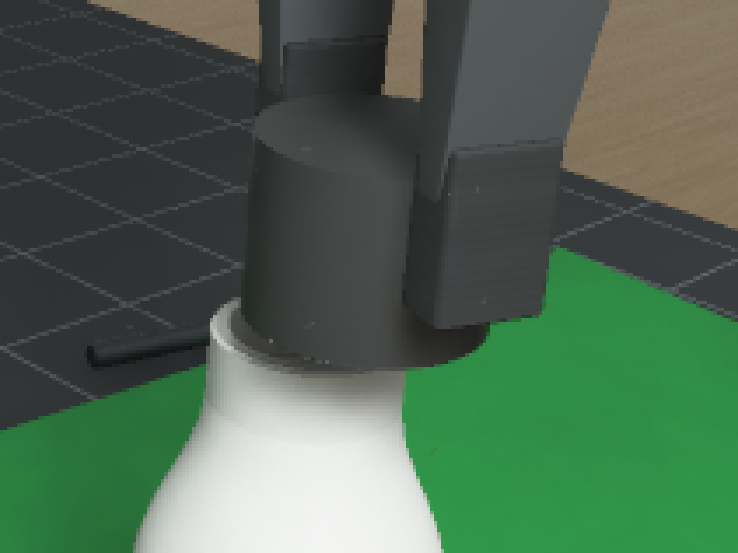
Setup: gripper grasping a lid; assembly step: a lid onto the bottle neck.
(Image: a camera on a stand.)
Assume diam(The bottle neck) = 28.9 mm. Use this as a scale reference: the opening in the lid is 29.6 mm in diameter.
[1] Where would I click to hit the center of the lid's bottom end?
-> [364, 315]
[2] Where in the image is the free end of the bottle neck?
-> [310, 328]
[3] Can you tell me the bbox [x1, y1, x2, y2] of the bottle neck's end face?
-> [215, 288, 405, 371]
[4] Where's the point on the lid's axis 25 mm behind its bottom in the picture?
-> [381, 144]
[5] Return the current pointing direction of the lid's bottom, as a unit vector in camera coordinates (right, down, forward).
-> [-0.07, 0.95, 0.31]
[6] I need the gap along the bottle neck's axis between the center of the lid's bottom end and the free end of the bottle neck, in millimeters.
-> 7.9 mm
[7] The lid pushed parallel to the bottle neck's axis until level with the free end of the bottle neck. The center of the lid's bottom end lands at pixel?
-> [359, 367]
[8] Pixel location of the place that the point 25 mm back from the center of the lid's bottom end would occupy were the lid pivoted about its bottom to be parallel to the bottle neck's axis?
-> [381, 144]
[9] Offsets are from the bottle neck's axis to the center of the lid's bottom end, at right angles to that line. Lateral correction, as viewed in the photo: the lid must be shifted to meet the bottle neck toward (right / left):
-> Left
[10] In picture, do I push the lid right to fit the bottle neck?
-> No
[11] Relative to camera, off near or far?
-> Near
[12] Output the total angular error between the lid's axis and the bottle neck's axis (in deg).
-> 0 deg
